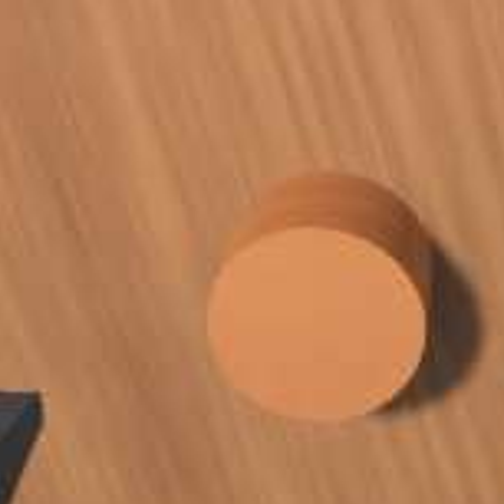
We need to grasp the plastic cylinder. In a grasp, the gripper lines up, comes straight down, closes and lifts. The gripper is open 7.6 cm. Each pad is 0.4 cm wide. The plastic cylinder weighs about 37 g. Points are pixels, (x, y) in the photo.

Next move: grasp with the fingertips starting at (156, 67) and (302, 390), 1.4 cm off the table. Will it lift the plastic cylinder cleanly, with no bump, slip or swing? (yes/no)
no
